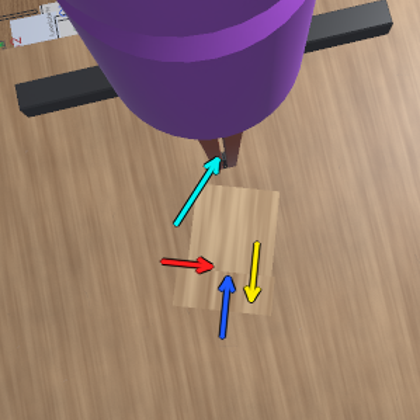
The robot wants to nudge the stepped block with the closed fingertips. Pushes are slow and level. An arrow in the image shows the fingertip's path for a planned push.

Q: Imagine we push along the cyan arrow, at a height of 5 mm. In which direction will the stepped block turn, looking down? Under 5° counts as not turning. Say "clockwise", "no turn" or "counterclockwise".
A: clockwise
